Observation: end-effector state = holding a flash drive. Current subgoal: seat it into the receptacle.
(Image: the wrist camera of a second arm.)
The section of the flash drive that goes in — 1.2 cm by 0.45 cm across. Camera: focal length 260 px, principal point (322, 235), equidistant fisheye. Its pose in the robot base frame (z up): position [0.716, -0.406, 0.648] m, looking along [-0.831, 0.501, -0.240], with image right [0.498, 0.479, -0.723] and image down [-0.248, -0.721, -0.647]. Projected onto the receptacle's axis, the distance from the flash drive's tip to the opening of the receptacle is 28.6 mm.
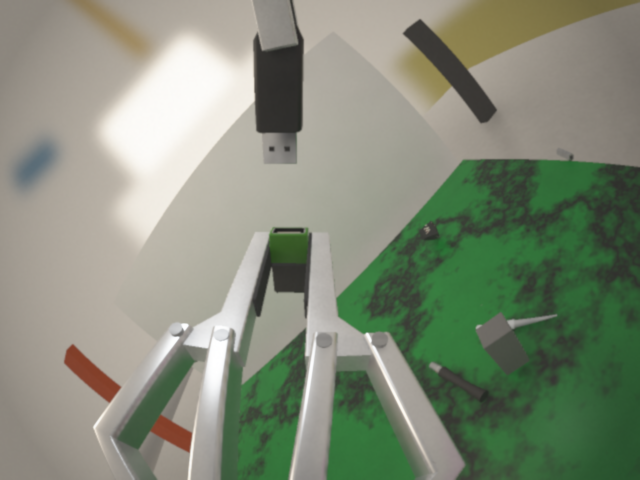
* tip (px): (280, 162)
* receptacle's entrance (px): (288, 230)
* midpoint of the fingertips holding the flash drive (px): (285, 48)
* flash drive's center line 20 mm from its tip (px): (279, 107)
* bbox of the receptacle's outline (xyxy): [272, 228, 304, 233]
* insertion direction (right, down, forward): [0.00, 0.91, 0.41]
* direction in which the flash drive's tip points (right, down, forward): [-0.03, 0.80, 0.59]
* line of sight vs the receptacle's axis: 67°
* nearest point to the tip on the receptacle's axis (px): (286, 160)
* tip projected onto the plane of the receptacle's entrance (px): (284, 234)
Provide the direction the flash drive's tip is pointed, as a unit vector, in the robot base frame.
[-0.71, -0.30, -0.64]
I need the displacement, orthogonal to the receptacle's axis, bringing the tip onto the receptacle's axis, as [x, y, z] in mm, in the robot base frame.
[-2.1, 3.8, -0.8]
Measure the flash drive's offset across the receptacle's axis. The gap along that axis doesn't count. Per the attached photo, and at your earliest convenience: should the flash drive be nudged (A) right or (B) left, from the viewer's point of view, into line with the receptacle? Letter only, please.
A
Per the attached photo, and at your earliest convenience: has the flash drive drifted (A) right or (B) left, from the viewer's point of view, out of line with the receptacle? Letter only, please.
B
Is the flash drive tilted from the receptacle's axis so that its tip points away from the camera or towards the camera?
away
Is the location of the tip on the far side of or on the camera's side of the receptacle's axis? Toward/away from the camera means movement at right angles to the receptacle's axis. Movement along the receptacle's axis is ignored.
camera's side
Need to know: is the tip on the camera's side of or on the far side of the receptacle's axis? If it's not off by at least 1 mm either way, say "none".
camera's side
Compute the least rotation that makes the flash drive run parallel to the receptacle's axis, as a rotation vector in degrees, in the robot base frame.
[-5, -7, 9]
